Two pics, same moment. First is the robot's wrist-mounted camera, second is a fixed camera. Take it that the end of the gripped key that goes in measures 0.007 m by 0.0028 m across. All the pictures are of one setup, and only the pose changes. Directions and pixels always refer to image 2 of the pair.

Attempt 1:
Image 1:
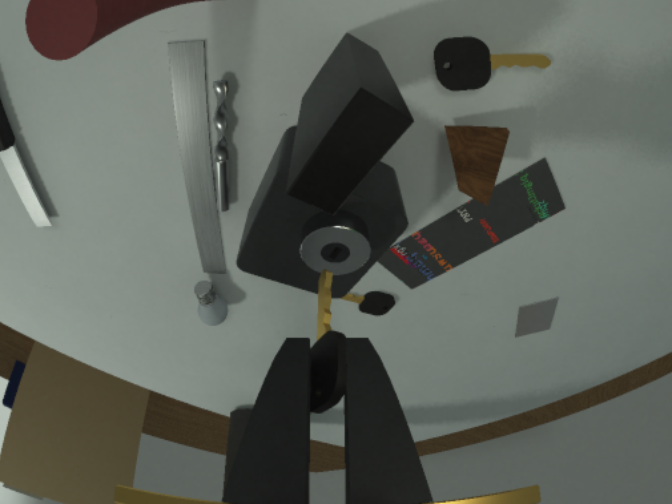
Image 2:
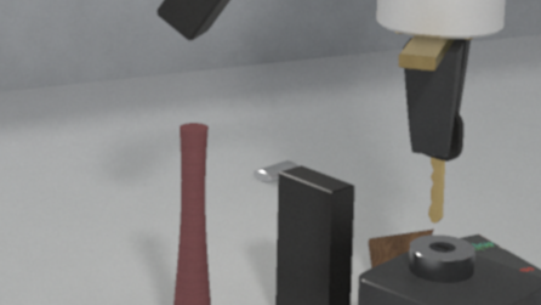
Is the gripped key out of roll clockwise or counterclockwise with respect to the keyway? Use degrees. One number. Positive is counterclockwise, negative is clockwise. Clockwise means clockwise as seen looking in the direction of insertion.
-1

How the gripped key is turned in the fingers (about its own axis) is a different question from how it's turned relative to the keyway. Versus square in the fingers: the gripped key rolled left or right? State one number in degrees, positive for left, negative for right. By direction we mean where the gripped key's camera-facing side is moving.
28

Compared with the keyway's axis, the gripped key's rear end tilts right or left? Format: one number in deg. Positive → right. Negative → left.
0

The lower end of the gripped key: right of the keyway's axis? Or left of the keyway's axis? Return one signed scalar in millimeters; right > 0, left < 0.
-4.0

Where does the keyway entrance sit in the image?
[442, 247]

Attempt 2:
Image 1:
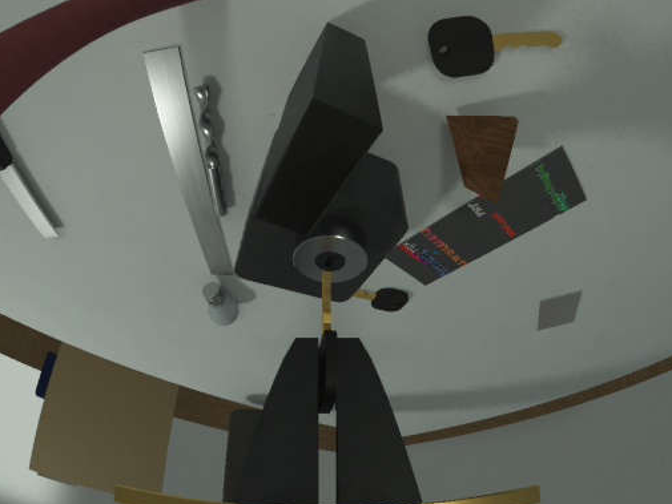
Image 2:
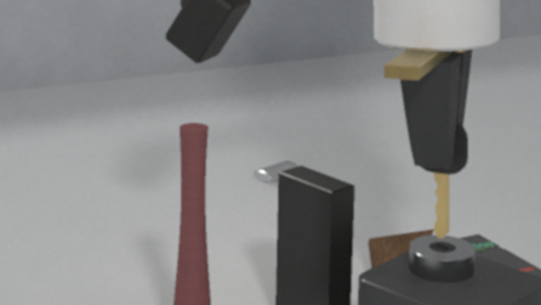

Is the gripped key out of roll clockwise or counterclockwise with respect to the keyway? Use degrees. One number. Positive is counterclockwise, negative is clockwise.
14

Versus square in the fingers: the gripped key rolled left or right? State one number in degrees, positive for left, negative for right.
8

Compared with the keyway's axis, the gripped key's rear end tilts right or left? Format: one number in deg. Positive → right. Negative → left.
-3

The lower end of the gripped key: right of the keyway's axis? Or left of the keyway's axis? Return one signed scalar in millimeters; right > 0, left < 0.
-0.8

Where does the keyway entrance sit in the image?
[442, 247]

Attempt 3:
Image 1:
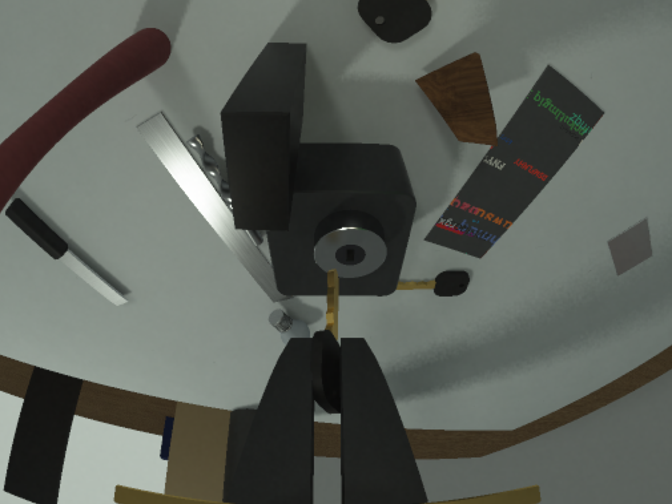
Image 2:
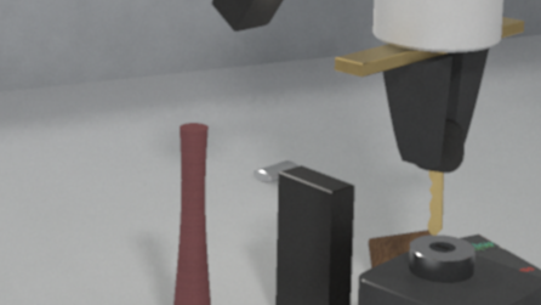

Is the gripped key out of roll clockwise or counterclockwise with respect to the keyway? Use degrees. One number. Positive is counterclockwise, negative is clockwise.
19

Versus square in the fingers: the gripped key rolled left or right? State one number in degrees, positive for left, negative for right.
-19

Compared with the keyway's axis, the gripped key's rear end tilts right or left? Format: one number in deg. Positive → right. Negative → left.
-1

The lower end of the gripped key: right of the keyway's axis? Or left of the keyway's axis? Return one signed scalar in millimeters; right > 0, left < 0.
-4.0

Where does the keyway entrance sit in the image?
[442, 247]

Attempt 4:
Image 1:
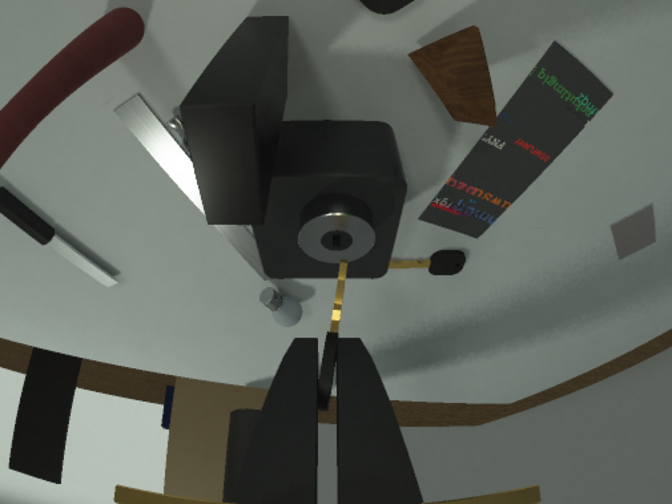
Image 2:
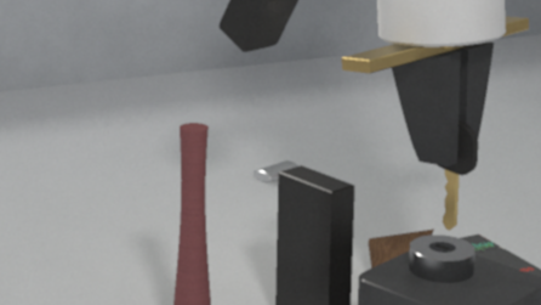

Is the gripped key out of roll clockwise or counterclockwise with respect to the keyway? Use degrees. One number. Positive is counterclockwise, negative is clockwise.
0

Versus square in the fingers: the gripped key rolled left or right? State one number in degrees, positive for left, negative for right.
0

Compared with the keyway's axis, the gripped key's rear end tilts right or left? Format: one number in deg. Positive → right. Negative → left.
0

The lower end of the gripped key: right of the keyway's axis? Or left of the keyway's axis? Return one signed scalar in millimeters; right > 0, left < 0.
2.8

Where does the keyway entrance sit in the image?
[442, 247]

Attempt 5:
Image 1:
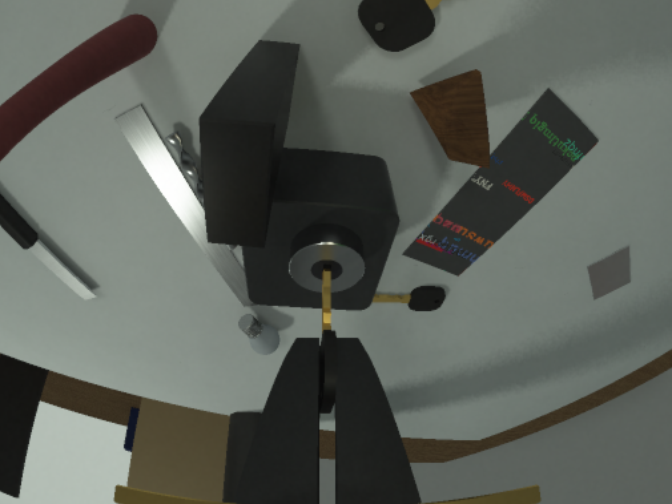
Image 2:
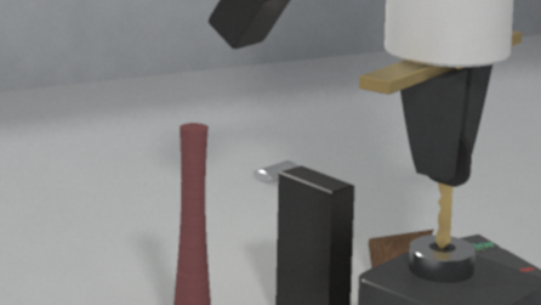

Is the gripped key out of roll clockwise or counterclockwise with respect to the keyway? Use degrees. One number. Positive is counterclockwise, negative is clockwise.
0

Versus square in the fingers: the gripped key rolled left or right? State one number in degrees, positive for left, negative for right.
6

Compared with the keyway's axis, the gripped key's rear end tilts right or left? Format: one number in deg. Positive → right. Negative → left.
0

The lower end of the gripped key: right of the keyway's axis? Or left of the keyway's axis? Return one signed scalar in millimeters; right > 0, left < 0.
0.0

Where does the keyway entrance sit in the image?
[442, 247]

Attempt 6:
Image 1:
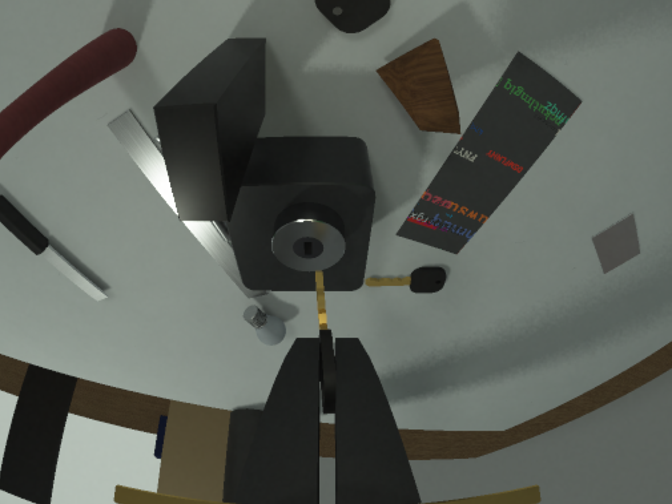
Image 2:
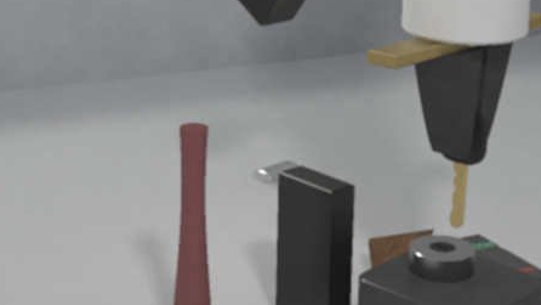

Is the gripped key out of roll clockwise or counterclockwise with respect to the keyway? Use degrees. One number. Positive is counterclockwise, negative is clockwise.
-1

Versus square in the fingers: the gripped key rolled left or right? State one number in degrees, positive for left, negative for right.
2

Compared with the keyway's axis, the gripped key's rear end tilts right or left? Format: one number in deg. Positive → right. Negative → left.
1

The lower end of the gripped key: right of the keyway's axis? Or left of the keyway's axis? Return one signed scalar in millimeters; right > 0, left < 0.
6.0

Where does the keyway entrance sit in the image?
[442, 247]
